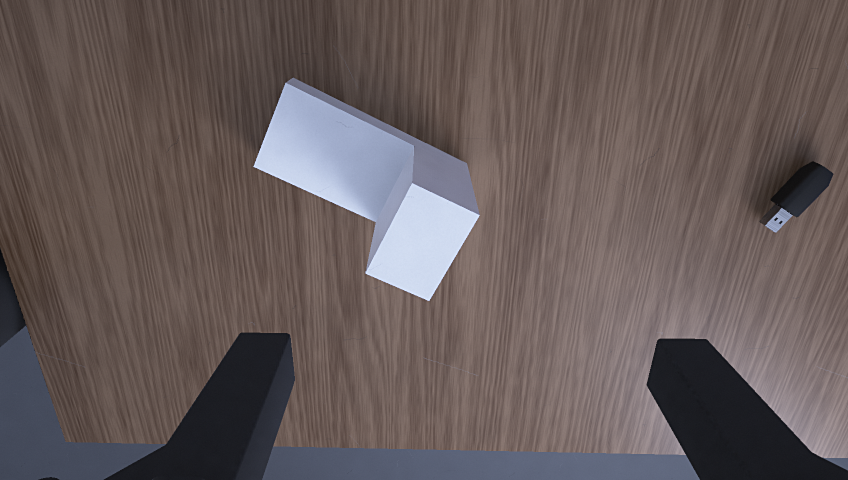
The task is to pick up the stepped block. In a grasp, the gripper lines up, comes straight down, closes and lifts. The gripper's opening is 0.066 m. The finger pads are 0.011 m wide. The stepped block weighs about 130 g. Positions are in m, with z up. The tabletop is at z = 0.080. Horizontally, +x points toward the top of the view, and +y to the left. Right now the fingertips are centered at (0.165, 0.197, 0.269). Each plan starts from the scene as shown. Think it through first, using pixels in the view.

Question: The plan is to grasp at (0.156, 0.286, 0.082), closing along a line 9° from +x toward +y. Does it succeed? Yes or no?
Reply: Open fingertips: (246, 77) and (283, 204)
Their height above the table: 0.002 m
Way in: clear.
The fingers overlap it by 0.013 m from their tips.
They meet a corner or a slope.
That's too steep for friction to hold.
Answer: No

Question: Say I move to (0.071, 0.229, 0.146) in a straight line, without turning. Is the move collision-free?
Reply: Path of the gripper's tip: (472, 360) to (375, 359)
Height above the table: 0.189 m to 0.066 m
Nothing is in the way.
Answer: Yes.

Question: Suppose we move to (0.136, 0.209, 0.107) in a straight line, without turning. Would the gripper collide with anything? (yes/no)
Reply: Path of the gripper's tip: (472, 360) to (418, 198)
Height above the table: 0.189 m to 0.027 m
Nothing is in the way.
Answer: no

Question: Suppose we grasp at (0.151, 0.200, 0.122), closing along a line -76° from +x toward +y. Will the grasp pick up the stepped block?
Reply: Open fingertips: (366, 195) and (511, 161)
Their height above the table: 0.042 m
Way in: clear.
The fingers overlap it by 0.029 m from their tips.
They meet a corner or a slope.
That's too steep for friction to hold.
Answer: No
